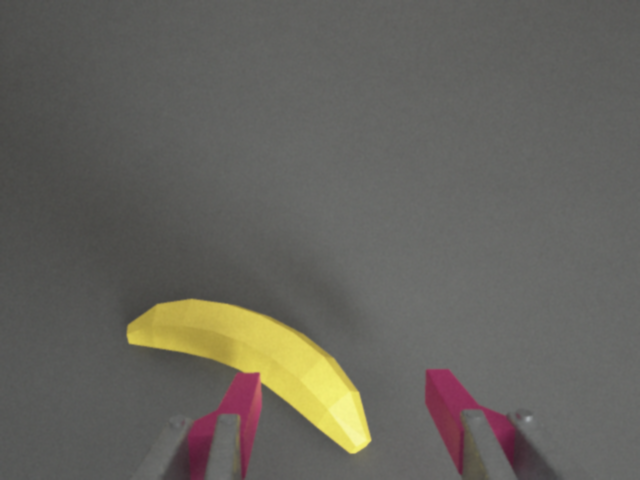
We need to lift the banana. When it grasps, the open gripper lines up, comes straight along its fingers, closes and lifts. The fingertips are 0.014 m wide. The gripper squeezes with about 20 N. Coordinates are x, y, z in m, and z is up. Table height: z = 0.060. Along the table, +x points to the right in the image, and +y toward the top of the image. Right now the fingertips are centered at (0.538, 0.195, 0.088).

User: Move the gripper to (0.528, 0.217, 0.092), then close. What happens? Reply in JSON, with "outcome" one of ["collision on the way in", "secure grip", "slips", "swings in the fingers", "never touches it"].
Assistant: {"outcome": "never touches it"}

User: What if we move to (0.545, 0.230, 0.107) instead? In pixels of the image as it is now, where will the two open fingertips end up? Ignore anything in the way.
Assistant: (280, 285) and (435, 283)
